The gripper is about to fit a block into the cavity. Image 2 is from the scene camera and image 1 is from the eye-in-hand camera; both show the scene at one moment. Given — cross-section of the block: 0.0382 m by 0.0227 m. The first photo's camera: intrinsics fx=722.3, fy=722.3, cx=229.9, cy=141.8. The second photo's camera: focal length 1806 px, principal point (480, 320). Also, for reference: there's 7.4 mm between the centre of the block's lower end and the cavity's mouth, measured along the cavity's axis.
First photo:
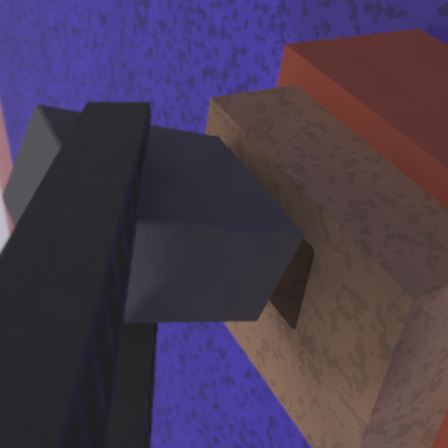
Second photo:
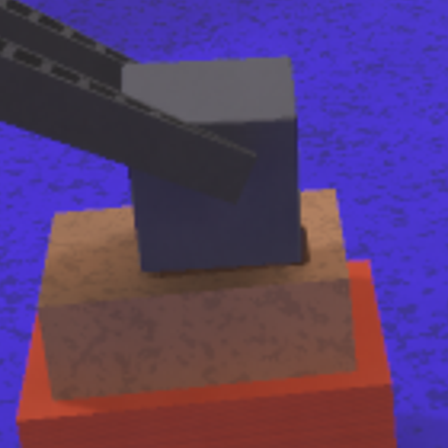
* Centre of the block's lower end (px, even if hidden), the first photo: (236, 223)
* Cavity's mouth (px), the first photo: (256, 236)
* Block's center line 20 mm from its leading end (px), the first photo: (158, 216)
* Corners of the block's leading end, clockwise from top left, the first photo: (218, 137), (304, 235), (257, 320), (182, 214)
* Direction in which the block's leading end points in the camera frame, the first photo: [0.79, 0.14, 0.60]
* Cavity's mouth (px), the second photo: (229, 251)
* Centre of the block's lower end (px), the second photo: (220, 236)
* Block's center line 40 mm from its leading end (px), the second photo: (209, 106)
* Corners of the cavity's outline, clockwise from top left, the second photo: (150, 239), (306, 225), (310, 264), (148, 279)
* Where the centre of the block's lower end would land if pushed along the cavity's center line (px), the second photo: (223, 263)
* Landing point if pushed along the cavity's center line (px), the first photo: (264, 216)
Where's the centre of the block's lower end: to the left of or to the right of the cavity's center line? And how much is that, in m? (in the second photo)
Left, 0.0016 m
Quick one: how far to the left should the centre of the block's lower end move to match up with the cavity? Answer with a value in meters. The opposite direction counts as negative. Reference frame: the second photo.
-0.0016
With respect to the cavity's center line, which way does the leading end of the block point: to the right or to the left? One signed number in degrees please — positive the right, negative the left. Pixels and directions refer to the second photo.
-1
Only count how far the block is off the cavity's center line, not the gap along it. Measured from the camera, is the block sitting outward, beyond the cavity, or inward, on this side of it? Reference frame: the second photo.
Inward
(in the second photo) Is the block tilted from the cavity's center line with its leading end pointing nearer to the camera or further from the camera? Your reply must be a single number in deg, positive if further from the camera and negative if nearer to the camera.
19
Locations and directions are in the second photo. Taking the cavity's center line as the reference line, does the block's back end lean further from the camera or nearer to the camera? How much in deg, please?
Nearer, 19 degrees
